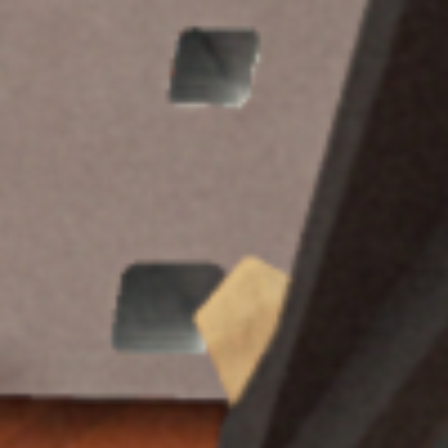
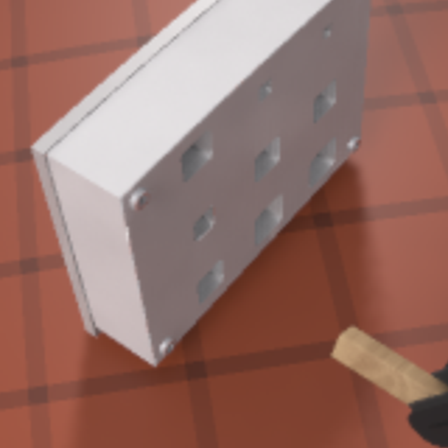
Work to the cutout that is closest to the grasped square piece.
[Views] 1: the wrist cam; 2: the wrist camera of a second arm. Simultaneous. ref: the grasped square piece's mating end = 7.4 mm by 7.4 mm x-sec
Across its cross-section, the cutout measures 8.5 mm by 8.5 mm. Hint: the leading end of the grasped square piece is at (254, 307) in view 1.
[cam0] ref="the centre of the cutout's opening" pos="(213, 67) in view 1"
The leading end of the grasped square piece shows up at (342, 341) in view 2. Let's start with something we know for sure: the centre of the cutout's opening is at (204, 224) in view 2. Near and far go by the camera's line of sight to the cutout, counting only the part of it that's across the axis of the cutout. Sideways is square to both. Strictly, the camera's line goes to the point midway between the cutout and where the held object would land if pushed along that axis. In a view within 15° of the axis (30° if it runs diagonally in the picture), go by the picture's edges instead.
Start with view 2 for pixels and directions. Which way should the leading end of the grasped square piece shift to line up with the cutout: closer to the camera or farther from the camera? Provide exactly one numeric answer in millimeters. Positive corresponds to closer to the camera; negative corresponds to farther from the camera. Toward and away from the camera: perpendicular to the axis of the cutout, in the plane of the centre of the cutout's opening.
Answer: -3

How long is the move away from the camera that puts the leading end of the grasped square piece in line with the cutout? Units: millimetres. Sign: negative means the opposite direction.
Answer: 3

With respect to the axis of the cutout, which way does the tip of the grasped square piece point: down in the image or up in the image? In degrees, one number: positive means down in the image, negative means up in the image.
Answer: 0

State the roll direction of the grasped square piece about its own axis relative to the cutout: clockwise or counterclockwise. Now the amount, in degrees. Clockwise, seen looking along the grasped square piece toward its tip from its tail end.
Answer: clockwise, 29°

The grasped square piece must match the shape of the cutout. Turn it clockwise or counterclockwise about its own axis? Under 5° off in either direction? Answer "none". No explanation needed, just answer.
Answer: counterclockwise

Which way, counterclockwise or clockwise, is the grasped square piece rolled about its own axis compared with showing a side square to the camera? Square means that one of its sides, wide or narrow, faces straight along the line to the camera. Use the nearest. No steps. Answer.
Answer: counterclockwise

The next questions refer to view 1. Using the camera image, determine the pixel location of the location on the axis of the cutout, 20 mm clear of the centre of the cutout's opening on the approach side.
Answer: (259, 145)

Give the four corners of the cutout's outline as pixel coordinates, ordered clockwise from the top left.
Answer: (180, 28), (261, 29), (246, 105), (166, 104)

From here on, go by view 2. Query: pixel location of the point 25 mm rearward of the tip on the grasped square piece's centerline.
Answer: (422, 392)

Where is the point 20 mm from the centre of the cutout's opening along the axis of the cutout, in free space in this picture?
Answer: (261, 258)

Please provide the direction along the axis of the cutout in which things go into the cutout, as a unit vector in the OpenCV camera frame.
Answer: [-0.79, -0.53, 0.31]

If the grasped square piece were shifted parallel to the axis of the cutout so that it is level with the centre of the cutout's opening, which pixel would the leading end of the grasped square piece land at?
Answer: (186, 244)

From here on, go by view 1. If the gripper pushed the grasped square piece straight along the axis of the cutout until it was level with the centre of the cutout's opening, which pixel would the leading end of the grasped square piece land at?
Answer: (136, 69)
